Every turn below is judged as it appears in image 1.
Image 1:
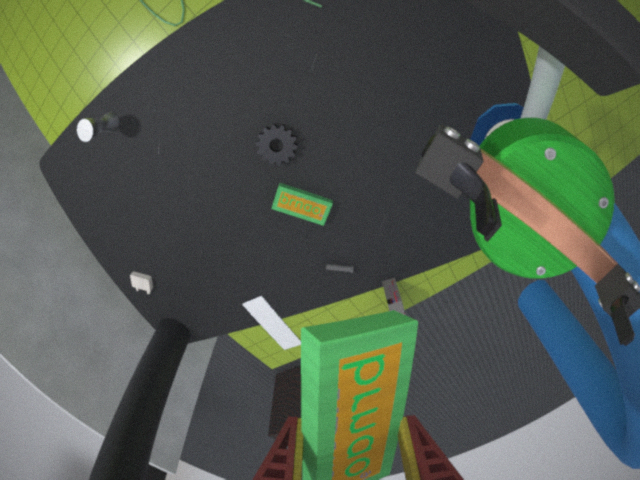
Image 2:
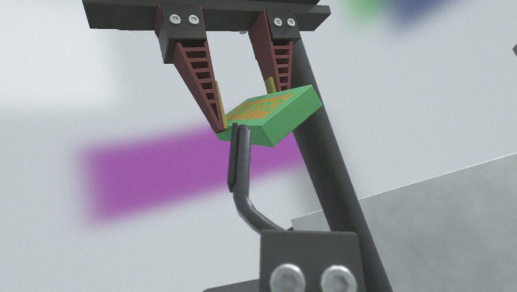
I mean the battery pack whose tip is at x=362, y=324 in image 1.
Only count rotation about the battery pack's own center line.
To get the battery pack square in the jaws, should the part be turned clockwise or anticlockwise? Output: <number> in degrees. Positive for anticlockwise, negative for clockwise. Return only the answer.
-27
